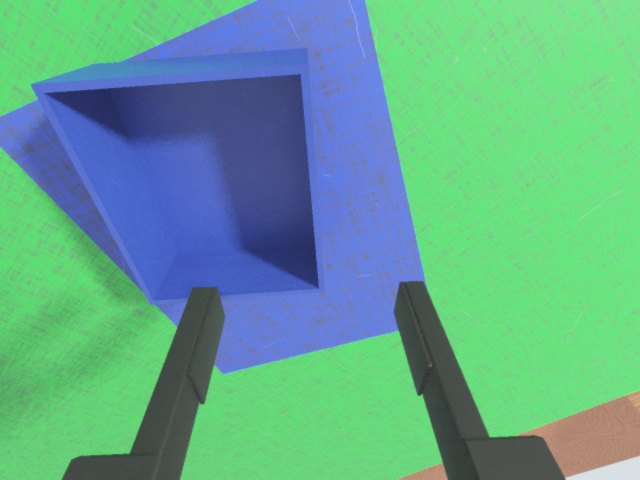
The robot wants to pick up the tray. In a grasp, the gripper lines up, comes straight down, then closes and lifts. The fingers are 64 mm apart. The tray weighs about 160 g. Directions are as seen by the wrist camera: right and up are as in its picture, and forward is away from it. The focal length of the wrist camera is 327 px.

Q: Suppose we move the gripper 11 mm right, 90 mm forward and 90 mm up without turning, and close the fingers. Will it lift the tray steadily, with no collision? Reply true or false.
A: true

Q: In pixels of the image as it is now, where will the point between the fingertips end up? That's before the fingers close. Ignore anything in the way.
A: (331, 134)
